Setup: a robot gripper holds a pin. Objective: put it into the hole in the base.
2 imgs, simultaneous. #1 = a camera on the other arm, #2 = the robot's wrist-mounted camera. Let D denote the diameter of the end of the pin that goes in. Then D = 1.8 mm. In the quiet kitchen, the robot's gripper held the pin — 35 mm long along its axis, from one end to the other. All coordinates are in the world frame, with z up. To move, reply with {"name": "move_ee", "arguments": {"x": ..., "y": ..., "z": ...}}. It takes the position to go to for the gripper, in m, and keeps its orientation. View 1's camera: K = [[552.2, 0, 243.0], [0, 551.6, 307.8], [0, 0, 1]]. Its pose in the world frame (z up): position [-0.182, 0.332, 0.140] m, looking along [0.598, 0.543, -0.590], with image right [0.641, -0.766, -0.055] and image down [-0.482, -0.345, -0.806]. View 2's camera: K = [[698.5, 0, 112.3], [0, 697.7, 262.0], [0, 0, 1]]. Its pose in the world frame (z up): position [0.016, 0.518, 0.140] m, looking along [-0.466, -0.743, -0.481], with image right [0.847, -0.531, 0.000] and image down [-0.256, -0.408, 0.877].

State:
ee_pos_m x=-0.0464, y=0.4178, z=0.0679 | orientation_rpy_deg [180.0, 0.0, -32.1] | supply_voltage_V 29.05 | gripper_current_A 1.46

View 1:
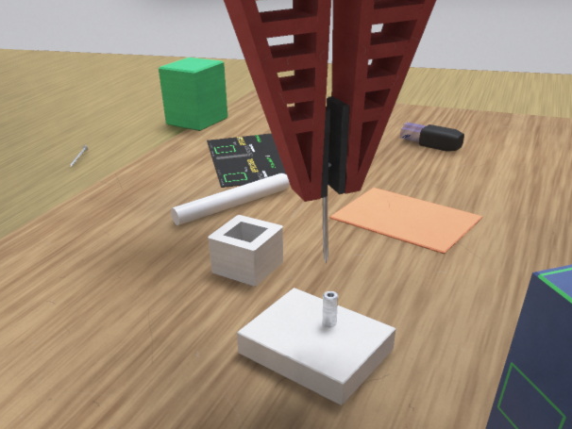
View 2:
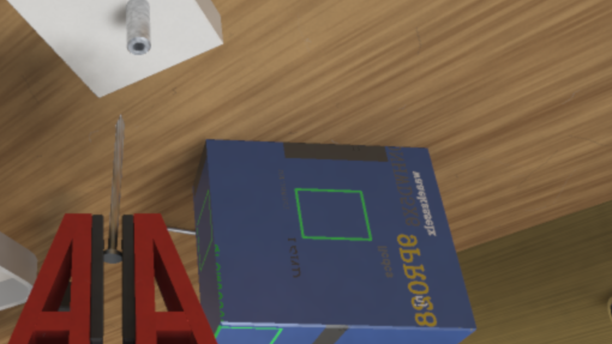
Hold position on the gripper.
{"name": "move_ee", "arguments": {"x": -0.0464, "y": 0.4178, "z": 0.0679}}
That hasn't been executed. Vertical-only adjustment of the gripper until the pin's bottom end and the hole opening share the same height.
{"name": "move_ee", "arguments": {"x": -0.0464, "y": 0.4178, "z": 0.0515}}
